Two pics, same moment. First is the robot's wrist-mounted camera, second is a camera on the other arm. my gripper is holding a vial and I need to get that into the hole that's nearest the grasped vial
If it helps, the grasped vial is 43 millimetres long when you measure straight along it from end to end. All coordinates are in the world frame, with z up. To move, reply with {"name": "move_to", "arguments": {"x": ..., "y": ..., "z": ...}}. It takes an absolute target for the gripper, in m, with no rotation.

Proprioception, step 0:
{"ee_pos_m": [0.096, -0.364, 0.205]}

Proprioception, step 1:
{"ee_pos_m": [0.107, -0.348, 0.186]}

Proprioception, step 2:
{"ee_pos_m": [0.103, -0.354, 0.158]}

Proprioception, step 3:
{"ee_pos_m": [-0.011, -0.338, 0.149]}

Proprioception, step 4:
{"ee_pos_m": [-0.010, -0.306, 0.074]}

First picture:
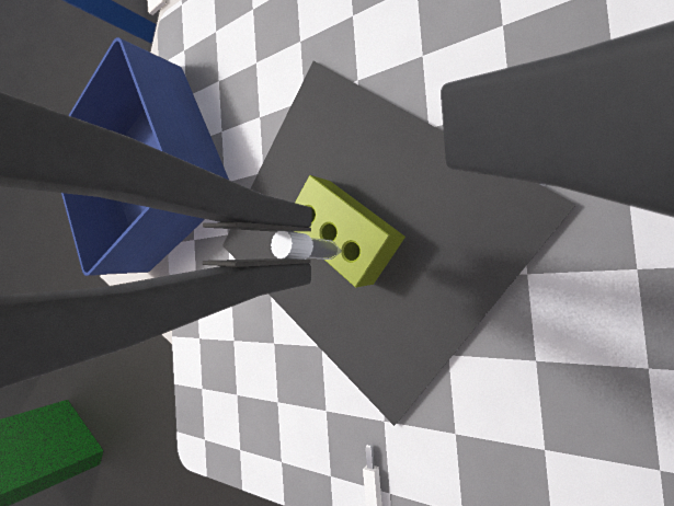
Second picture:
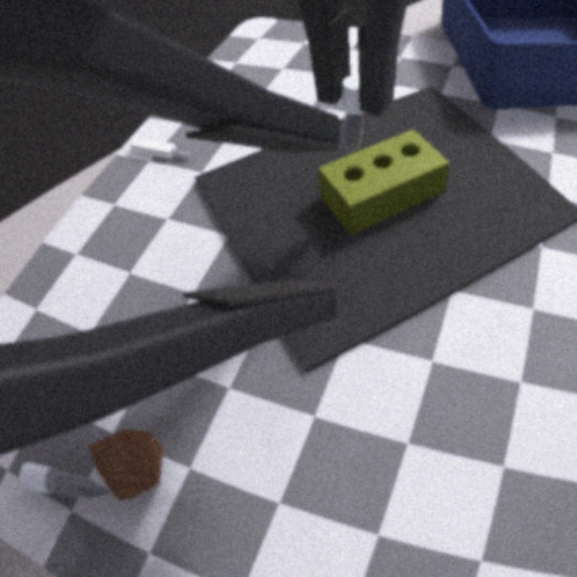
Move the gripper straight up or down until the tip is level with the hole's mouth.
{"name": "move_to", "arguments": {"x": -0.010, "y": -0.306, "z": 0.059}}
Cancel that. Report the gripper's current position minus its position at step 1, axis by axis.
[-0.117, 0.042, -0.112]
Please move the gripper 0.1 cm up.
{"name": "move_to", "arguments": {"x": -0.010, "y": -0.306, "z": 0.075}}
